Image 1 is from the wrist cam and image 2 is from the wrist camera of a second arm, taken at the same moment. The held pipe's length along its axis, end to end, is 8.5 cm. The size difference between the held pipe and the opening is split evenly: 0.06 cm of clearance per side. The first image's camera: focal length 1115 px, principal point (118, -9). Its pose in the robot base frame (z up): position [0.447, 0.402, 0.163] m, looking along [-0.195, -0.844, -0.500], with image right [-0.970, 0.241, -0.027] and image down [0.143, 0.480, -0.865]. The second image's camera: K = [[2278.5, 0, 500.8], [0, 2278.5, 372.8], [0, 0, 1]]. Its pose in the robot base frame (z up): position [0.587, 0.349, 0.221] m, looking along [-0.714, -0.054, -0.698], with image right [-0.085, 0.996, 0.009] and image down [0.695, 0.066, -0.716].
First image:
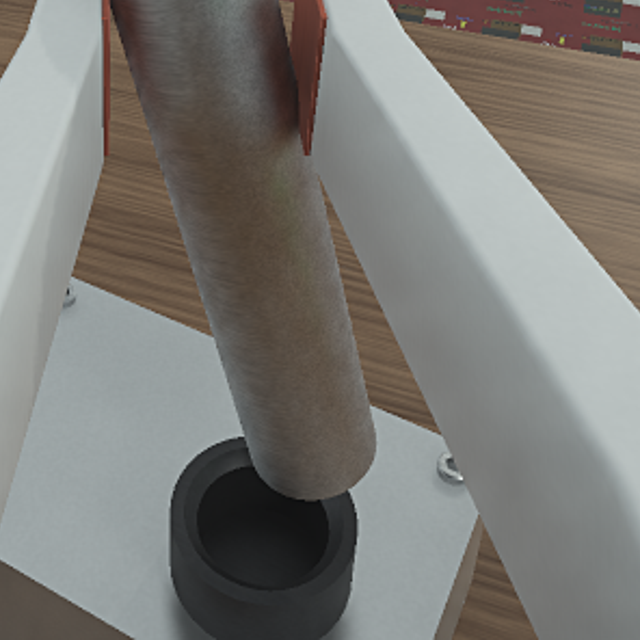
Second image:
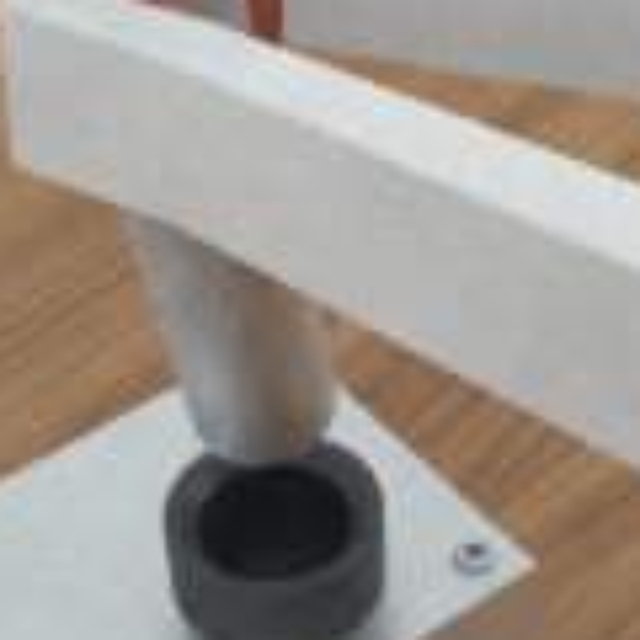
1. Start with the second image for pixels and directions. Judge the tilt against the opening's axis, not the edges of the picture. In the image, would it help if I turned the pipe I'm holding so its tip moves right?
No
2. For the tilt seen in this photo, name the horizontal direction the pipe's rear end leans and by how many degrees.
Left, 6°
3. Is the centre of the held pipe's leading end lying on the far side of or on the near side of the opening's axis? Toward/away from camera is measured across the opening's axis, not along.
Far side
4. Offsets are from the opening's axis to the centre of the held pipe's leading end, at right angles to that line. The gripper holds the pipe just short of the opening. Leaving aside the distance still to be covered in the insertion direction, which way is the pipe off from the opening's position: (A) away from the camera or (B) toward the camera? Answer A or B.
A
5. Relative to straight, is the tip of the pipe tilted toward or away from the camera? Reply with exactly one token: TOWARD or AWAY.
AWAY
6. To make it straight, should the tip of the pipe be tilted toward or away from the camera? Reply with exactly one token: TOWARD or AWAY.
TOWARD
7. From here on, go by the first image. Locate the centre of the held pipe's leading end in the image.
(312, 443)
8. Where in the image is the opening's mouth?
(263, 514)
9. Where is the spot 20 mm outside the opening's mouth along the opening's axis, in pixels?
(268, 419)
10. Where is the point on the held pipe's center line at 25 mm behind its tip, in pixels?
(279, 318)
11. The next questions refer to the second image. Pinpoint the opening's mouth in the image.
(273, 510)
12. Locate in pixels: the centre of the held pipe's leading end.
(264, 401)
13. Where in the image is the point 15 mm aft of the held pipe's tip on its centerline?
(243, 330)
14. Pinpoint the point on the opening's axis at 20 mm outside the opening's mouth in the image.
(263, 391)
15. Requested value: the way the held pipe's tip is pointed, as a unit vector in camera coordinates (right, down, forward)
[0.07, 0.55, 0.84]
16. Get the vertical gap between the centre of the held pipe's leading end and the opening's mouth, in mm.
10.6
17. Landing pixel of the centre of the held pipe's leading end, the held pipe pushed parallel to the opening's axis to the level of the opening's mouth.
(269, 463)
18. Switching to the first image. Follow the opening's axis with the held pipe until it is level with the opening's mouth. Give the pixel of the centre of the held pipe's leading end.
(308, 491)
